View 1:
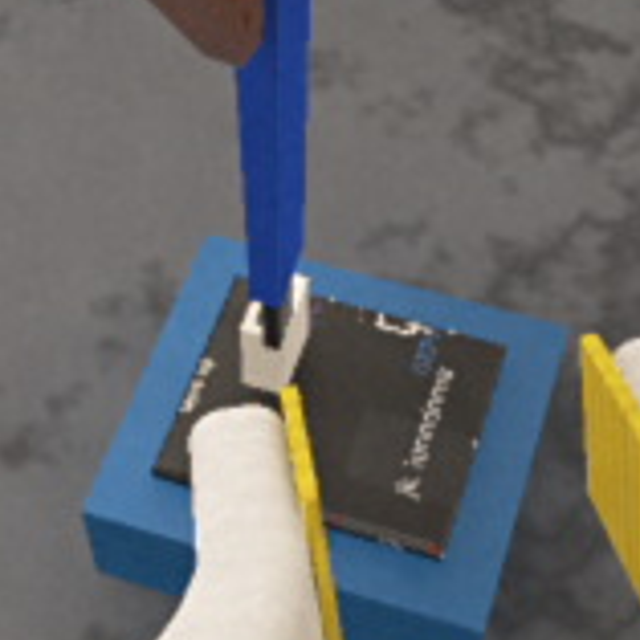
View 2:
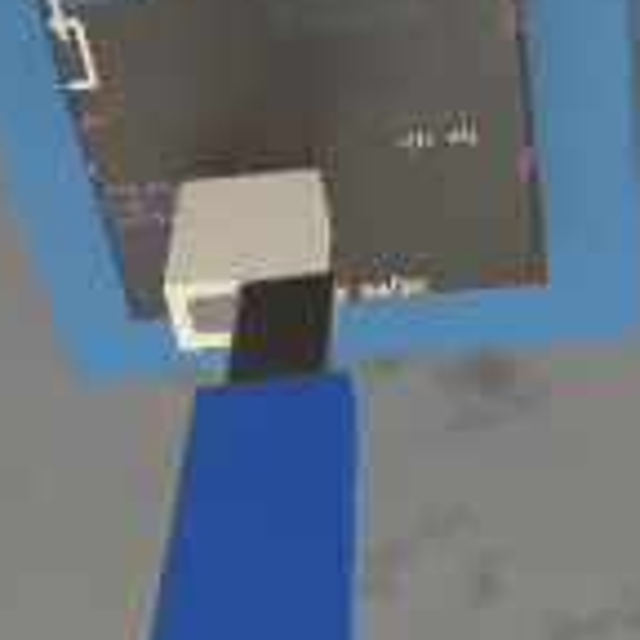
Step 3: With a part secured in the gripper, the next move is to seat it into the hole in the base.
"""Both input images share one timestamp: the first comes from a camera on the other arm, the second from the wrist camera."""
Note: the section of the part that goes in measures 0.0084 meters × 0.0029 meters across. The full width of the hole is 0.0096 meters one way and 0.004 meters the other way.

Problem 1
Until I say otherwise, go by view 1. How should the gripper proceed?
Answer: Turn the part 2° clockwise, as seen from its rear end. Shift the part 5 mm to the far side. Then push it straight in.
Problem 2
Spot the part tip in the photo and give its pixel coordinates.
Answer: [278, 327]
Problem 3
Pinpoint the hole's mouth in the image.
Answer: [274, 303]
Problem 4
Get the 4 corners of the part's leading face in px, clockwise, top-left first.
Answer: [276, 305], [294, 309], [279, 351], [262, 346]
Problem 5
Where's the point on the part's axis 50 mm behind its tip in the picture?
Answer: [273, 94]
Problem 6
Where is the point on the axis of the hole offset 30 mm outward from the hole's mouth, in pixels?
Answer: [271, 174]
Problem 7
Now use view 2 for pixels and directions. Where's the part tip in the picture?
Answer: [288, 289]
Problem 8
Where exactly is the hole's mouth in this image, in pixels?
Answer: [243, 311]
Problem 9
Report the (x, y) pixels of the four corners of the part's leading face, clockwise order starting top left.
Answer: [238, 282], [332, 271], [338, 297], [245, 308]
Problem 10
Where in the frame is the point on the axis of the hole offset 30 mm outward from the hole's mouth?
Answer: [210, 566]
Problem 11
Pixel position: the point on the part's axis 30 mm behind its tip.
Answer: [262, 544]
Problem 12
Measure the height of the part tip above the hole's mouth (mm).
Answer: 0 mm
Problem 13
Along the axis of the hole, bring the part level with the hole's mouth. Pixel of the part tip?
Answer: [288, 288]
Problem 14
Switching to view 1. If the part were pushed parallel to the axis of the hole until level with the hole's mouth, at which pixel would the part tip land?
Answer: [278, 328]
